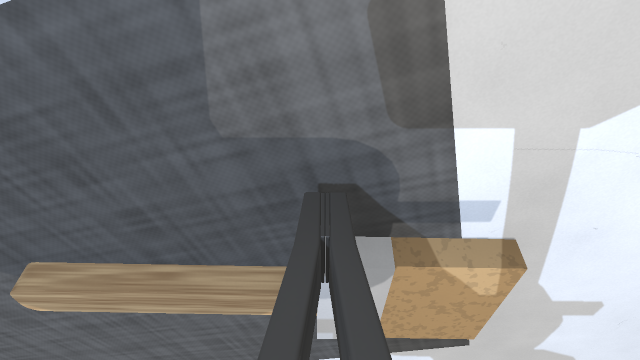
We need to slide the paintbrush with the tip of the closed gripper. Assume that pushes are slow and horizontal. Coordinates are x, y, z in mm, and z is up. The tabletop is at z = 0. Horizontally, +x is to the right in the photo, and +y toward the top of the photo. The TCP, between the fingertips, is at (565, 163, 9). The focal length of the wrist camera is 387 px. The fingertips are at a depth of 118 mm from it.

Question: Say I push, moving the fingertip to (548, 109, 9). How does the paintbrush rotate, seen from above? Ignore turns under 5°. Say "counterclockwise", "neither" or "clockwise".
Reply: counterclockwise
